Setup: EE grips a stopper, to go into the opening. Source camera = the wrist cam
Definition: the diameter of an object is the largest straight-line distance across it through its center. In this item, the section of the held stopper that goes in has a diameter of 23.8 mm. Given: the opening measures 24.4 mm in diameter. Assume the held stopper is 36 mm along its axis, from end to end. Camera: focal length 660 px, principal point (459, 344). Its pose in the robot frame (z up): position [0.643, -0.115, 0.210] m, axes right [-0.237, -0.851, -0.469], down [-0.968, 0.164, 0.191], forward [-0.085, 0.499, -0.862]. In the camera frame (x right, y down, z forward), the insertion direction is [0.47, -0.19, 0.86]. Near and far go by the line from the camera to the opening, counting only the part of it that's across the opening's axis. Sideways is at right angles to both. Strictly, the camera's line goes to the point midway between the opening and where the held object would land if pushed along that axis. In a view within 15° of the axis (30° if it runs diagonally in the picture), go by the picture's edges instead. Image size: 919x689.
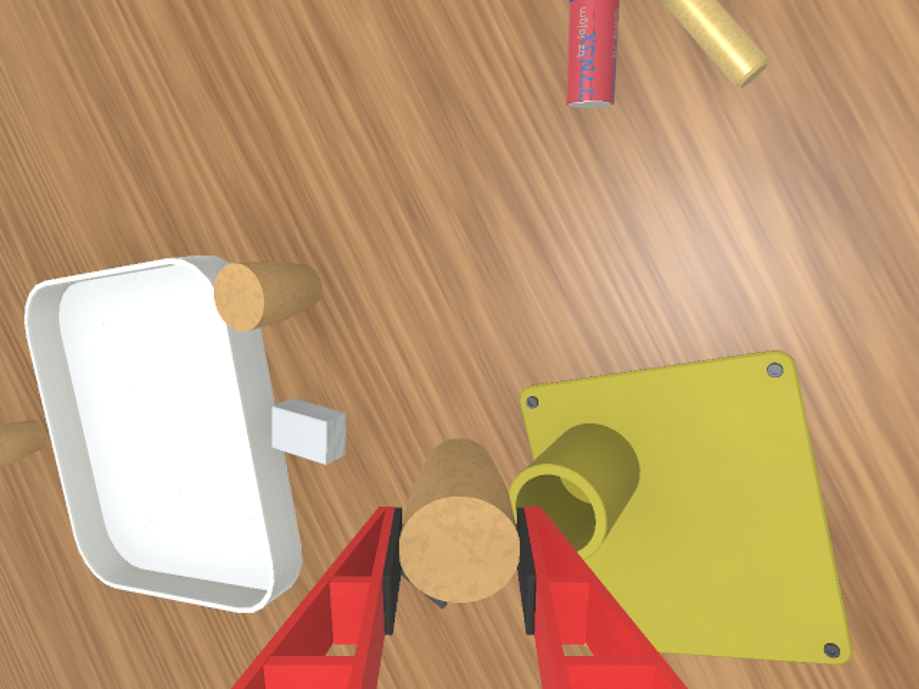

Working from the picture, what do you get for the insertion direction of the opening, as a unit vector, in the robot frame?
[0.00, 0.00, -1.00]
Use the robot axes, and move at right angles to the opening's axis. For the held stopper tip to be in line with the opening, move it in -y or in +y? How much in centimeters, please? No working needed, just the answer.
-y, 1.10 cm
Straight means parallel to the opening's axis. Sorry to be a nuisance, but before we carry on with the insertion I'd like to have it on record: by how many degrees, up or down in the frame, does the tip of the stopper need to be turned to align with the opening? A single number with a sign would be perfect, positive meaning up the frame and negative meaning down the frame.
-24°
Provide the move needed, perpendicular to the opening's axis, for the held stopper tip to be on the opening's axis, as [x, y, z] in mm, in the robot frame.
[-24.1, -11.0, 0.0]
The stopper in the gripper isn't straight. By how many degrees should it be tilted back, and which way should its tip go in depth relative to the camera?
16°, tip toward the camera
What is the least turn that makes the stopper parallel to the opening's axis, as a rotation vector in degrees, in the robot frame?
[-26, 11, 0]
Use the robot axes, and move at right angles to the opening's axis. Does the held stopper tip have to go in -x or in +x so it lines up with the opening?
-x
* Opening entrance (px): (554, 514)
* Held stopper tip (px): (459, 469)
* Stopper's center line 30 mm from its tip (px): (459, 533)
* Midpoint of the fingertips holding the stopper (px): (459, 532)
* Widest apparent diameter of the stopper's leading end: 69 px
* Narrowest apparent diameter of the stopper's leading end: 62 px
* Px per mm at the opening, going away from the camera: 2.9
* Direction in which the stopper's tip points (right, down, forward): [0.00, -0.28, 0.96]
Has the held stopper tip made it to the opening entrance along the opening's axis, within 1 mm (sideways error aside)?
No
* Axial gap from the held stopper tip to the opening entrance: 2.62 cm
